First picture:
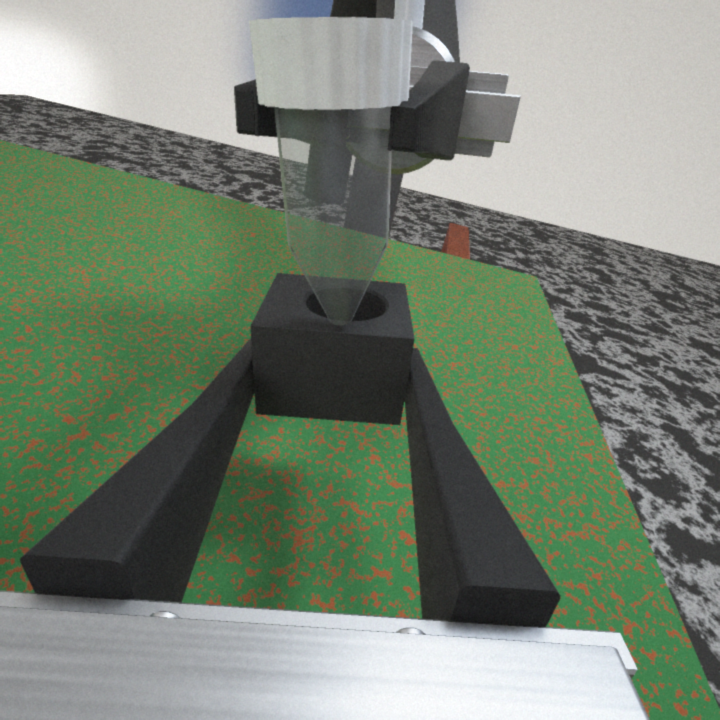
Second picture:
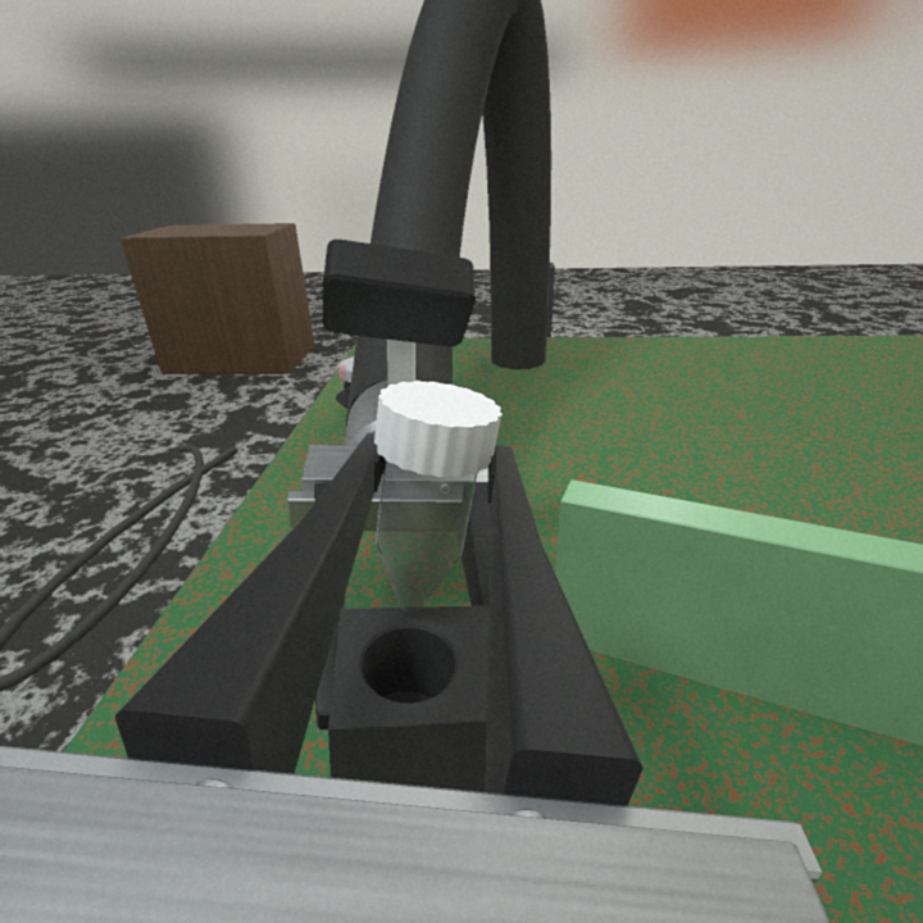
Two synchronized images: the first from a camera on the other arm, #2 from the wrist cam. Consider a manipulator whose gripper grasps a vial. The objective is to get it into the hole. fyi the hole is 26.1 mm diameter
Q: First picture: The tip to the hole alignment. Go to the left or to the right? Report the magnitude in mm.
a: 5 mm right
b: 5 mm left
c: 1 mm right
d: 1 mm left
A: c
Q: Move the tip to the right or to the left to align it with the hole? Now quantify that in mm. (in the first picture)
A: Right, 1 mm
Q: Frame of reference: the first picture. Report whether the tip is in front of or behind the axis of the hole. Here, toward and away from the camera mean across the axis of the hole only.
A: In front
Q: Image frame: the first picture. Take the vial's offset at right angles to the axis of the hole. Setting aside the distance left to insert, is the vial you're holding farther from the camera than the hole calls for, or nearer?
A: Nearer
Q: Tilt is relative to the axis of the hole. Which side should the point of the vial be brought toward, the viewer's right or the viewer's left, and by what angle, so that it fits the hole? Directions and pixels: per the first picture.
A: The viewer's left, 5°
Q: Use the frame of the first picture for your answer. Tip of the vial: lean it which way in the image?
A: Left
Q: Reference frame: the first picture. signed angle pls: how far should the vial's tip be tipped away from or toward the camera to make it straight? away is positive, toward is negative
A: -3°
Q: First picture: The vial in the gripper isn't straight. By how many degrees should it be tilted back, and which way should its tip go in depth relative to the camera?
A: 3°, tip toward the camera
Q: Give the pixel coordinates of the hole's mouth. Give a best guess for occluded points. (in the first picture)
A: [346, 301]
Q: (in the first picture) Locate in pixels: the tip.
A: [340, 319]
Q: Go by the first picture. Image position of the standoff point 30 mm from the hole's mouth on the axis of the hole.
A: [352, 206]
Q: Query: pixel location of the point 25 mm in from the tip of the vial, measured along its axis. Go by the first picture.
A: [338, 233]
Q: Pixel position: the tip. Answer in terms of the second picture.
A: [410, 605]
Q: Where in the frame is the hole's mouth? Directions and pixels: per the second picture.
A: [409, 660]
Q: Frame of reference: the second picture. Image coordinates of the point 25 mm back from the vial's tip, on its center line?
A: [420, 537]
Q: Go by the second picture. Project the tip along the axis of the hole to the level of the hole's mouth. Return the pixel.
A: [409, 612]
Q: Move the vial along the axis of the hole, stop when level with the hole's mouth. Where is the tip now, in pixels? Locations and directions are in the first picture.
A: [340, 328]
